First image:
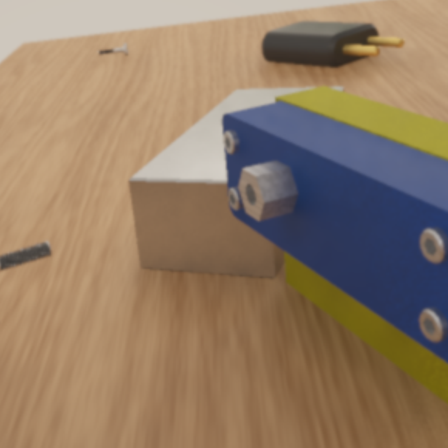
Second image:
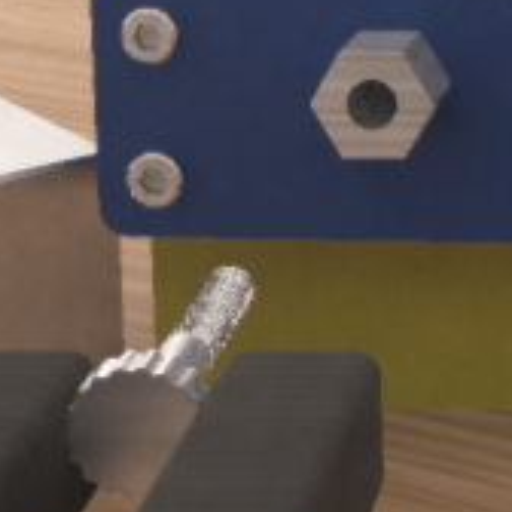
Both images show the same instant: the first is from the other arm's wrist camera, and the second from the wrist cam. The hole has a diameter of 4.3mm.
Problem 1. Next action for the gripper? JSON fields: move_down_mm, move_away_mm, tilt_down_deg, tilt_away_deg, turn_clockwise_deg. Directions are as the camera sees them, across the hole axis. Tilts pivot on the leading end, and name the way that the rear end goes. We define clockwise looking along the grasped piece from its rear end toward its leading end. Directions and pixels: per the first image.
{"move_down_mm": -0.4, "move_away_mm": 0.8, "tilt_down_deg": -3, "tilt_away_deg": 1, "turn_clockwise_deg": 0}
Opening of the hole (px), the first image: (250, 194)
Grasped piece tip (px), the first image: (49, 248)
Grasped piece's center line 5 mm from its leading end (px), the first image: (22, 256)
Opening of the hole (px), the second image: (371, 104)
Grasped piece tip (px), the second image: (231, 288)
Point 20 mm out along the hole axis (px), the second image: (305, 182)
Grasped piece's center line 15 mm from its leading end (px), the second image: (152, 406)
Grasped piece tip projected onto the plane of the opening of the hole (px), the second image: (382, 105)
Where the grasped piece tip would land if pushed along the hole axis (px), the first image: (253, 196)
